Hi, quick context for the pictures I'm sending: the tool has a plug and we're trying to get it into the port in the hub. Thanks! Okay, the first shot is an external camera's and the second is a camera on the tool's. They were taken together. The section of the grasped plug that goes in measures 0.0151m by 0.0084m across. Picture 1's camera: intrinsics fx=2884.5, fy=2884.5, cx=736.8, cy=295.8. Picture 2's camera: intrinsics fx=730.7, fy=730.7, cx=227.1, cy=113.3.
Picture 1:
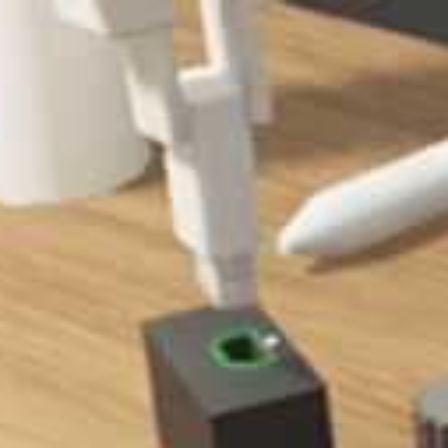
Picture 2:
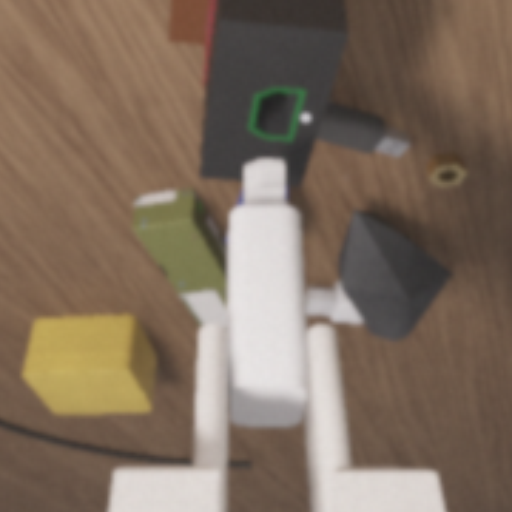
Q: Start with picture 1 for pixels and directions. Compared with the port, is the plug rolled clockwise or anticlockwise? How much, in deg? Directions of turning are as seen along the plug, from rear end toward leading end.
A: 6 deg anticlockwise

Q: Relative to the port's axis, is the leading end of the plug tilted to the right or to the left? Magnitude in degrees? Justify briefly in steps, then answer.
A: Leading end at (228, 295)
50 mm back along its center line: (200, 88)
If it were straight, that would be at (200, 89)
The difference has a component of 0.2 px to the right
At about 4.68 px/mm, that's 0.2 / 4.68 = 0.0 mm
Its rear end leans asin(0.0 / 50) = 0° that way
Answer: 0 deg

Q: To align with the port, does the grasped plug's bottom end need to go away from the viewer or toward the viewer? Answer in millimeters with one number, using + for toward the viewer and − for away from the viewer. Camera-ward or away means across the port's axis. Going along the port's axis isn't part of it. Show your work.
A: Picture 1: leading end at (228, 295), port at (241, 349)
Picture 2: leading end at (263, 180), port at (275, 114)
Let g be the gap along the axis, d the offset away from picture 1's camera, and s the offset to the right in picture 1
s ≈ -1.2 mm
In picture 1 it looks 12.4 mm out along the axis: 0.9 g + 0.44 d = 12.4
In picture 2 it looks 14.8 mm out along the axis: 0.74 g - 0.61 d + 0.28 s = 14.8
Solving: g = 16.3 mm, d = -5.1 mm
Answer: -5.1
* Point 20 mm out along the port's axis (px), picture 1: (230, 271)
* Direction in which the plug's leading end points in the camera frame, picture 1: [0.04, 0.90, 0.43]
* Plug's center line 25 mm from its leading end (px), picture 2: (264, 278)
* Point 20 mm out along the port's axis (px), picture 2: (277, 182)
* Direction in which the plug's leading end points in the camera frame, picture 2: [0.02, -0.73, 0.68]
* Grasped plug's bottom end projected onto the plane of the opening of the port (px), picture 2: (262, 126)
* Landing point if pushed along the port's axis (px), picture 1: (236, 360)
